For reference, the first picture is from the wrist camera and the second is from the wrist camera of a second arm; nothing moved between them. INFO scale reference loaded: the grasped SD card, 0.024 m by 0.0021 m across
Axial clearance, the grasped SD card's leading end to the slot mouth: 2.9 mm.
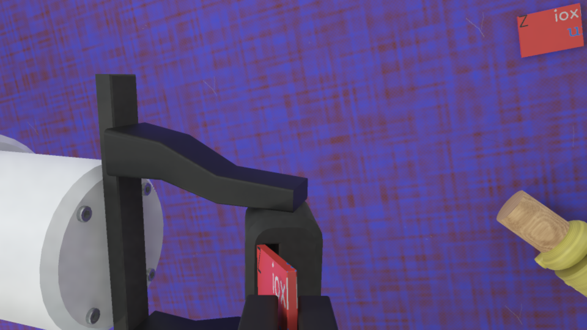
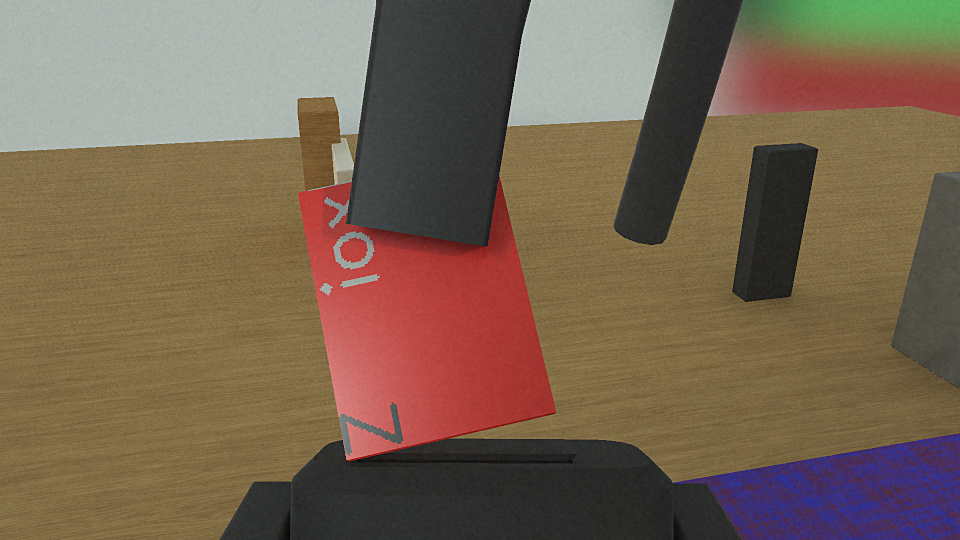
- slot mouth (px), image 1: (271, 289)
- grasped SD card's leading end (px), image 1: (261, 290)
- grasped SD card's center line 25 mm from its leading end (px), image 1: (284, 321)
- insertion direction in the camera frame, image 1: [-0.12, -0.21, 0.97]
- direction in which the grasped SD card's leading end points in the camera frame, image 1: [-0.26, 0.02, 0.97]
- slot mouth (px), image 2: (464, 458)
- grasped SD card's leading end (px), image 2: (452, 437)
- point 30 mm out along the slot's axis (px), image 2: (467, 203)
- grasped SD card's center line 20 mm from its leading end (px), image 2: (417, 268)
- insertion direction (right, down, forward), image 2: [-0.01, 1.00, -0.05]
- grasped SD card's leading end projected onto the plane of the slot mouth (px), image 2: (452, 463)
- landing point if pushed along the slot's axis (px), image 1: (261, 284)

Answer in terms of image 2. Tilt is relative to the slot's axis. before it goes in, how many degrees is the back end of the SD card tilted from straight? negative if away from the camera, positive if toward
-9°

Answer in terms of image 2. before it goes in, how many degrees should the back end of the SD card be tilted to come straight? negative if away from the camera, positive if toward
+9°

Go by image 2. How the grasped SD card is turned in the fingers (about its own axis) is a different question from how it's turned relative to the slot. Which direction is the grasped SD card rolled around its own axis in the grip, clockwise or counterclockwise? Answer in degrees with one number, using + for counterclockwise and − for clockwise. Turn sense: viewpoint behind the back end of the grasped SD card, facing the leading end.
+3

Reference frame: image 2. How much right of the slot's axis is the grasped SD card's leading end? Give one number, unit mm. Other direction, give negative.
-1

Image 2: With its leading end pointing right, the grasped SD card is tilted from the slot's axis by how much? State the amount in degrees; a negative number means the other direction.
+13

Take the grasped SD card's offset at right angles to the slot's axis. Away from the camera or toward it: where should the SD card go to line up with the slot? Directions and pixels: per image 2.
Away from it
